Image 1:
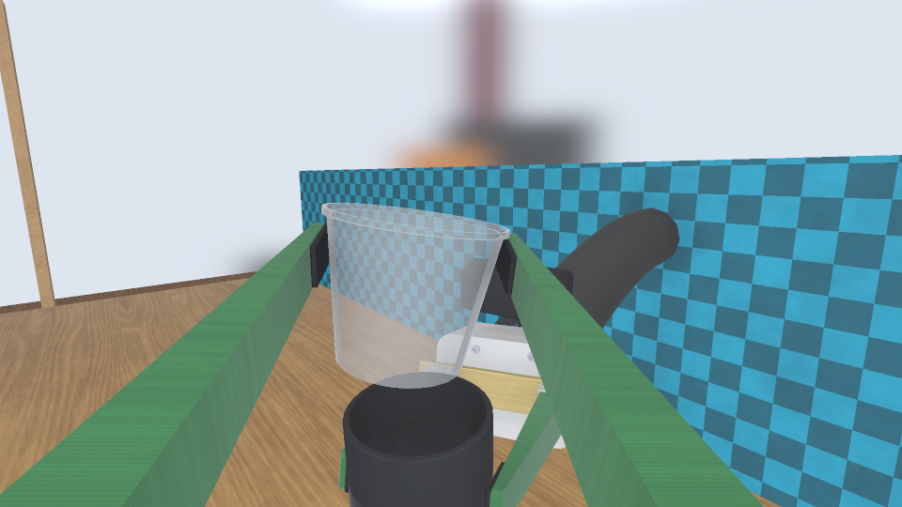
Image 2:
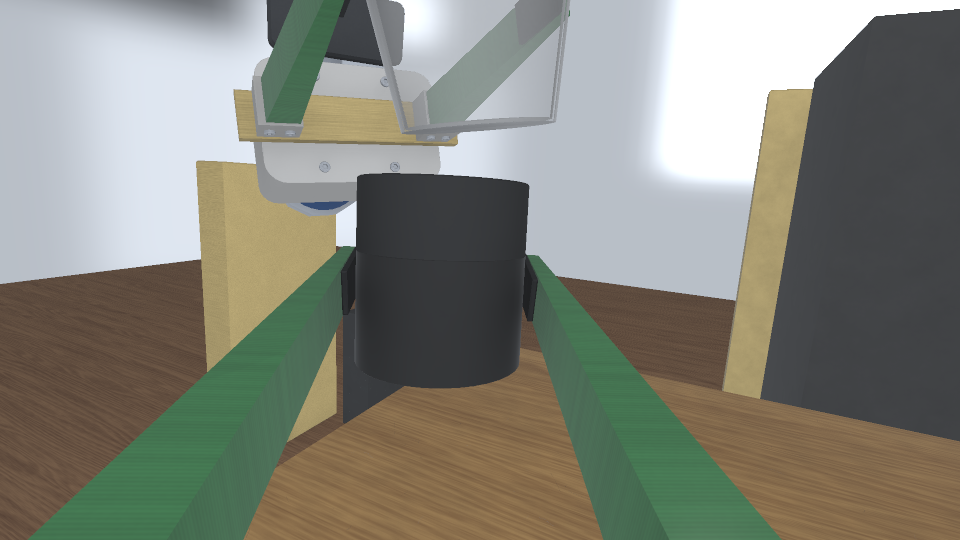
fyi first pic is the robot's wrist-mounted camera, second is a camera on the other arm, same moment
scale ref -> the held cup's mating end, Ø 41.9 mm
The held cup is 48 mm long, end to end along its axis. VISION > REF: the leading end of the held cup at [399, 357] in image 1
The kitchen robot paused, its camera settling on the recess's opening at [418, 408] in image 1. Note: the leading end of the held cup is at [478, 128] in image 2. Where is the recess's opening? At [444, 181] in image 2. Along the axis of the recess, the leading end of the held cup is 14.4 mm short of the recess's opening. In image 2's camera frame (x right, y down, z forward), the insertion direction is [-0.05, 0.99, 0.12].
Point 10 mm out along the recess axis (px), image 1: [417, 381]
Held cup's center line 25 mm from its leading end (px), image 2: [471, 27]
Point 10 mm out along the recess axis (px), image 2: [445, 145]
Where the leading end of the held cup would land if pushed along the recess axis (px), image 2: [476, 181]
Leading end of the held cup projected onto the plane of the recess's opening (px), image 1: [401, 396]

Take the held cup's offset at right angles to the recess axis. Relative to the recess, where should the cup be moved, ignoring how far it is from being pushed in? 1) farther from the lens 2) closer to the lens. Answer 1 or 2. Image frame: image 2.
1

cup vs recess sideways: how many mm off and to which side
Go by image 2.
8.8 mm, right

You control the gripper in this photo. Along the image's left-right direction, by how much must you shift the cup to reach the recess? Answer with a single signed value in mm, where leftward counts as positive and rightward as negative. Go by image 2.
+8.8 mm

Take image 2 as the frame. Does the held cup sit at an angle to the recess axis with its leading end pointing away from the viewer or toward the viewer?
Away

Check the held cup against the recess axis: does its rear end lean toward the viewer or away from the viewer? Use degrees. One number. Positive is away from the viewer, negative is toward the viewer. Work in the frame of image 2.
-7

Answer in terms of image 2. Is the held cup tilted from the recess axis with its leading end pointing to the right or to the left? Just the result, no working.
Right
